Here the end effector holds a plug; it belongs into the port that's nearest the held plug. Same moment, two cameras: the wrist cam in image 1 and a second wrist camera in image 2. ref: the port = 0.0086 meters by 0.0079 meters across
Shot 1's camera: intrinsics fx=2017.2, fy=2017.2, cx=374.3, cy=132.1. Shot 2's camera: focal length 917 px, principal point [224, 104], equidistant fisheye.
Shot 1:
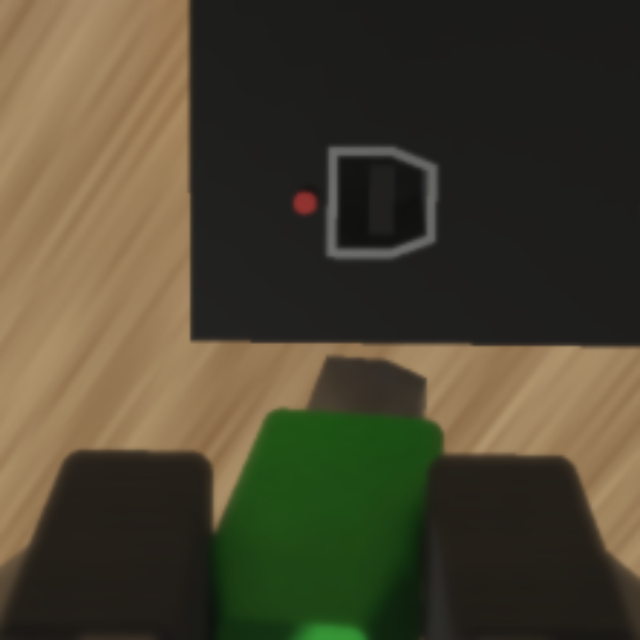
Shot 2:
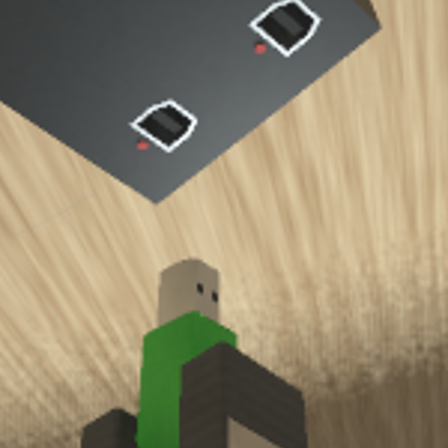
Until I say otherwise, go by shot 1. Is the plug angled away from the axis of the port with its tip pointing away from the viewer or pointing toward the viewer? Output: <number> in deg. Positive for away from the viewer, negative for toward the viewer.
0
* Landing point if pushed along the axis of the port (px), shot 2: [181, 140]
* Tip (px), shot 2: [192, 272]
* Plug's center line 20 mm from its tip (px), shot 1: [335, 538]

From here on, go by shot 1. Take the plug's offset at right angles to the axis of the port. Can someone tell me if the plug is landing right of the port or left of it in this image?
It's landing left of it.

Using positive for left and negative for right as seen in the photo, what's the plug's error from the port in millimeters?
+1.5 mm
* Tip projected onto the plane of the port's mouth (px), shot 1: [368, 255]
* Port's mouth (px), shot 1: [382, 202]

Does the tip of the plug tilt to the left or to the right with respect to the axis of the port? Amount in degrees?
9 degrees right

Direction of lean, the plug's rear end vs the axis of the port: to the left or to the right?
Left
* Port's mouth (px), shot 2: [166, 124]
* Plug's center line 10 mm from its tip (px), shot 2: [190, 323]

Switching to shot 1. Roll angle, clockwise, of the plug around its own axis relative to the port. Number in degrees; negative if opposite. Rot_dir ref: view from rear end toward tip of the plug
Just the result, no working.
0
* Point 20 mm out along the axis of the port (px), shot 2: [171, 197]
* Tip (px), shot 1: [376, 408]

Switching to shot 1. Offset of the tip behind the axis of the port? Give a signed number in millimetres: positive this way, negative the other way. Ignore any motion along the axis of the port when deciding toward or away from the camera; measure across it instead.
4.8

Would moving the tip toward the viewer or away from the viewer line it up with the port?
Toward
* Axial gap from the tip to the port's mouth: 33.6 mm
